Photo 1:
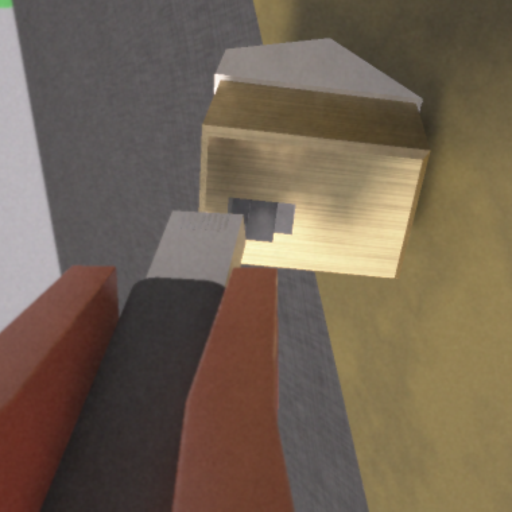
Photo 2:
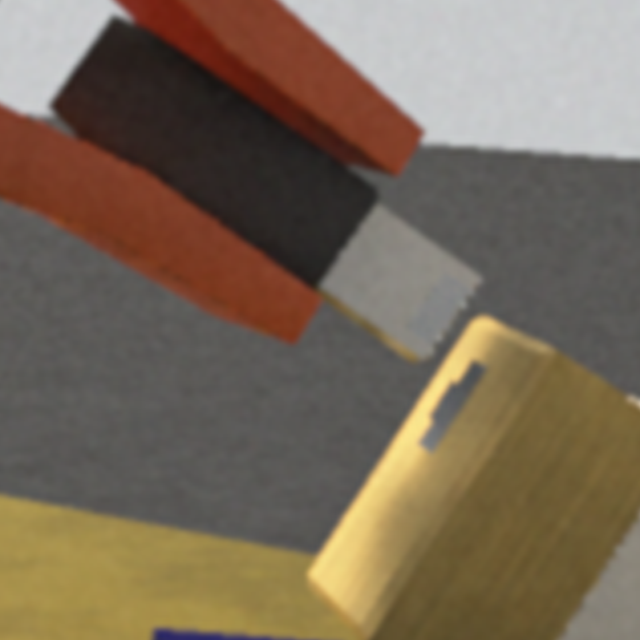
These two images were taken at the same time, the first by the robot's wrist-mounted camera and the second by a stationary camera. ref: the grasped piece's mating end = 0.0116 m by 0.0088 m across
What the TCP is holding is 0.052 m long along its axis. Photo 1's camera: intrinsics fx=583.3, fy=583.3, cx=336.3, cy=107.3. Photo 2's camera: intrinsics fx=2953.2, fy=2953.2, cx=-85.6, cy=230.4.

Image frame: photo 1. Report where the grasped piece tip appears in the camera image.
(210, 225)
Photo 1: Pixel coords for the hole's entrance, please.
(260, 216)
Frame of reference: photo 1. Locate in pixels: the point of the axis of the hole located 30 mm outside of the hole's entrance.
(237, 356)
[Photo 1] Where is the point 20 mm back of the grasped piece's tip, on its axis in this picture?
(176, 332)
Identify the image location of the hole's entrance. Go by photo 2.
(452, 405)
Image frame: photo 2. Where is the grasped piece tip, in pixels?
(448, 321)
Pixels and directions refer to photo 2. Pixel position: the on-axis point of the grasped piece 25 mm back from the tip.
(270, 195)
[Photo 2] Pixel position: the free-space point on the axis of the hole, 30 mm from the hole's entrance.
(238, 268)
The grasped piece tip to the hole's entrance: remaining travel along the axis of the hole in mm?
6.4 mm
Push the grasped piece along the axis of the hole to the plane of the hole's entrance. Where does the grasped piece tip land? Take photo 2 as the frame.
(494, 351)
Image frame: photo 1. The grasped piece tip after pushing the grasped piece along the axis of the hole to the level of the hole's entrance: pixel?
(217, 202)
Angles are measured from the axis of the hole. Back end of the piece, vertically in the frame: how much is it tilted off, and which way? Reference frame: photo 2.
3°, up
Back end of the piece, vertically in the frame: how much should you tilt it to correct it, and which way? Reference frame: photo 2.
3°, down
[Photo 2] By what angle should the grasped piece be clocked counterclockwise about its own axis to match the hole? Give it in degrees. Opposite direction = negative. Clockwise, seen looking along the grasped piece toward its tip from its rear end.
-7
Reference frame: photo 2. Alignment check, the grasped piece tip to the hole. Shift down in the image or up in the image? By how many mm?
7.9 mm down
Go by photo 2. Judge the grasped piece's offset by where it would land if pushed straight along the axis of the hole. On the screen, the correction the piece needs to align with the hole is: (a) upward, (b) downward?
(b) downward
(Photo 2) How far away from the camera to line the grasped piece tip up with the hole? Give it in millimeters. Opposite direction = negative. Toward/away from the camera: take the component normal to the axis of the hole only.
+1.9
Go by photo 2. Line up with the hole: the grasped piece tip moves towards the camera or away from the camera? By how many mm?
1.9 mm away
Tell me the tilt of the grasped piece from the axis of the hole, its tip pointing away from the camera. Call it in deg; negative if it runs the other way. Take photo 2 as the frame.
-9
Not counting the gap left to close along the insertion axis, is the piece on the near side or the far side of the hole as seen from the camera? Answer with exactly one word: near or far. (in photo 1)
near
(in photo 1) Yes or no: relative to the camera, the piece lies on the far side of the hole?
No
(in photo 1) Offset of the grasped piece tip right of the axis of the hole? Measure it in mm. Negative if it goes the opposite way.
-8.1
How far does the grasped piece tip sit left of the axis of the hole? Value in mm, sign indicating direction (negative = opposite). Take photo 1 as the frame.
+8.1
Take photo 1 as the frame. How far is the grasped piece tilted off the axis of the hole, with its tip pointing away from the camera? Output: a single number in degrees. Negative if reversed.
-9
